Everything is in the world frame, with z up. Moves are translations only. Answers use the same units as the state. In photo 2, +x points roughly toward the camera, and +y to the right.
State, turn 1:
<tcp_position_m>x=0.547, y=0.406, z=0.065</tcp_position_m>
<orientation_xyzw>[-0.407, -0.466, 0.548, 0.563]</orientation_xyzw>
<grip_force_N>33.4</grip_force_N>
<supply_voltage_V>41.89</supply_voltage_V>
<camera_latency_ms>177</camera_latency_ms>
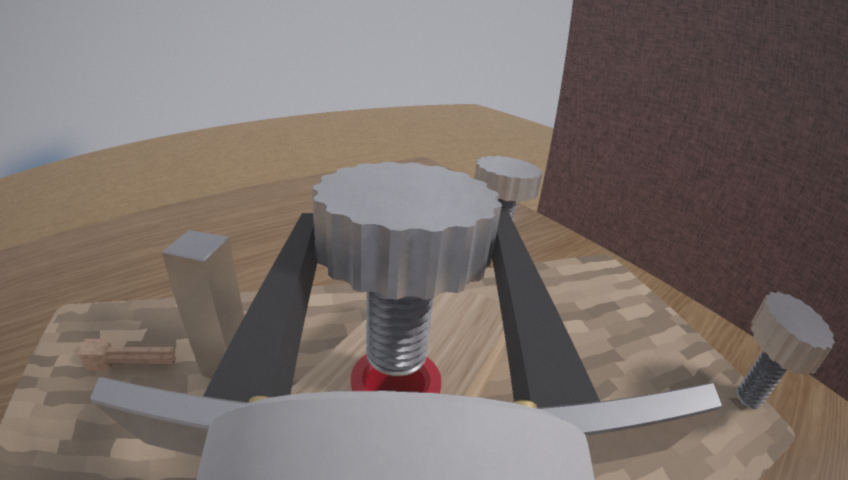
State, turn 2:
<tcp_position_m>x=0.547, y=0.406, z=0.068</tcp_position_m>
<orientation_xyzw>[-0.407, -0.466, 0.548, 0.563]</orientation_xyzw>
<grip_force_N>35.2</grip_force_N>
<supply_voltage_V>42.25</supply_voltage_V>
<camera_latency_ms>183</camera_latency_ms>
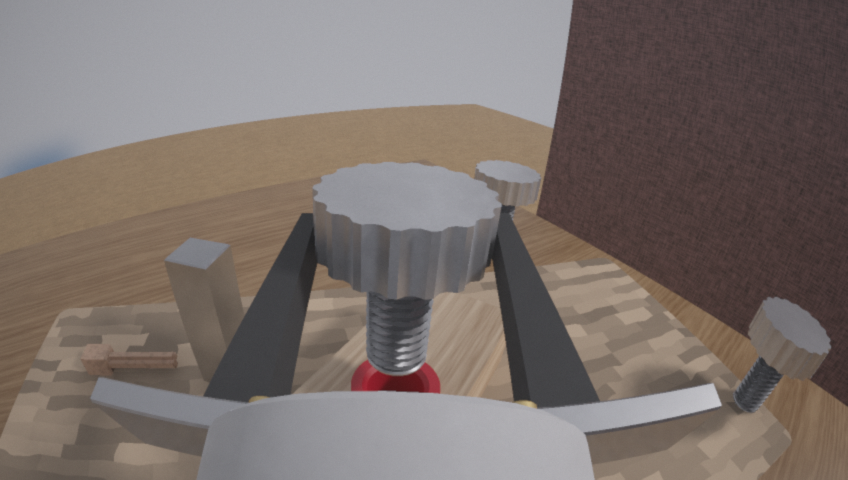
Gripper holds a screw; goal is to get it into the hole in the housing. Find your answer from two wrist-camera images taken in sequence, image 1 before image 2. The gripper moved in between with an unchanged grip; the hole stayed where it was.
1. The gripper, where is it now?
x=0.547, y=0.406, z=0.068
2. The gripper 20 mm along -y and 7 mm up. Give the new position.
x=0.547, y=0.386, z=0.075
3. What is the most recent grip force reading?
35.2 N
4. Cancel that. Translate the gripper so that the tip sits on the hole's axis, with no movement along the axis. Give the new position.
x=0.546, y=0.406, z=0.068
